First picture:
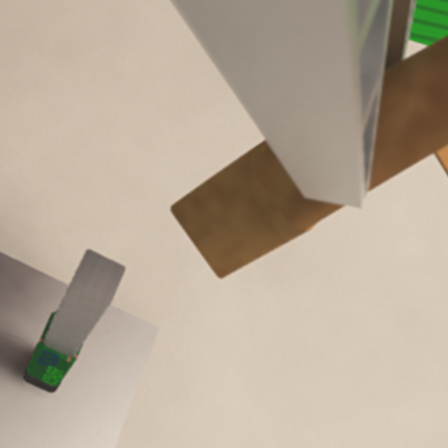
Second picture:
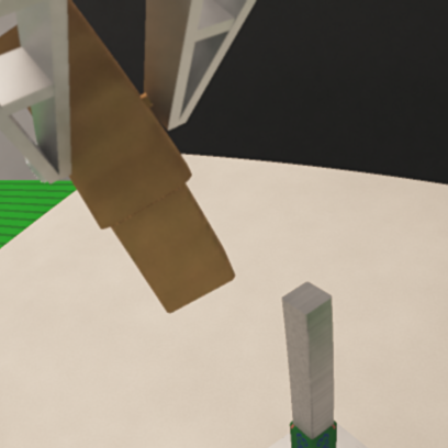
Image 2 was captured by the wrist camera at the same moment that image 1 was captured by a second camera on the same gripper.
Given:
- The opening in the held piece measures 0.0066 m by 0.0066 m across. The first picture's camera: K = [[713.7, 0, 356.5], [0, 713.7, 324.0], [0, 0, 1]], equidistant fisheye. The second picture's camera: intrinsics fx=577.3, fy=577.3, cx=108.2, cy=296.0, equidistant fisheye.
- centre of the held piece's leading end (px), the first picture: (216, 226)
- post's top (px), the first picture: (98, 276)
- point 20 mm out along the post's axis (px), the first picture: (132, 219)
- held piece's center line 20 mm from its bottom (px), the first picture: (315, 164)
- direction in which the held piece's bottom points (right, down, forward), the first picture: [-0.75, 0.31, 0.59]
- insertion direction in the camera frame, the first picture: [-0.52, 0.27, 0.81]
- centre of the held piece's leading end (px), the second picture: (197, 280)
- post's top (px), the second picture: (306, 297)
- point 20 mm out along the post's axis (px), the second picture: (296, 191)
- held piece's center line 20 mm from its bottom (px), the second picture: (136, 181)
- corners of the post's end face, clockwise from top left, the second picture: (280, 298), (307, 280), (333, 296), (305, 314)
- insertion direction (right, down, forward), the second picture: [0.27, 0.78, 0.57]
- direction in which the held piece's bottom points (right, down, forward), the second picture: [0.53, 0.76, 0.37]
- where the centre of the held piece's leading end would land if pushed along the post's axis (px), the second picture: (202, 302)
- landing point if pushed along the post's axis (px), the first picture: (205, 238)
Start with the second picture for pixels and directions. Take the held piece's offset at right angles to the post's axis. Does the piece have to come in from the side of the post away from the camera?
Yes
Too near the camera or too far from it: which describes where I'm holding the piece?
Too far from it.
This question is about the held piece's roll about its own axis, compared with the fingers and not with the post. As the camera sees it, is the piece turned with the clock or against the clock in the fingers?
with
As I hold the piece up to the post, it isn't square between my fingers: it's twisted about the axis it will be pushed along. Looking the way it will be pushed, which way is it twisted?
Clockwise
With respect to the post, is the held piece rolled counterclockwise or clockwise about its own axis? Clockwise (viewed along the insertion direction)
clockwise
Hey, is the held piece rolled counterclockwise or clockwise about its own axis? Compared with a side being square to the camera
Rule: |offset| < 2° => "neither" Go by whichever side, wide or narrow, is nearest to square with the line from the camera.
clockwise
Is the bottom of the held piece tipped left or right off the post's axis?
right
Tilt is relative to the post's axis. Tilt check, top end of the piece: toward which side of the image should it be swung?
Right
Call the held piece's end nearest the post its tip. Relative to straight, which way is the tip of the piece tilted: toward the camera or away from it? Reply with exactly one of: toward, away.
toward
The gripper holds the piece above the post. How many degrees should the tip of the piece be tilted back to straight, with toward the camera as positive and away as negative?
-6.8°
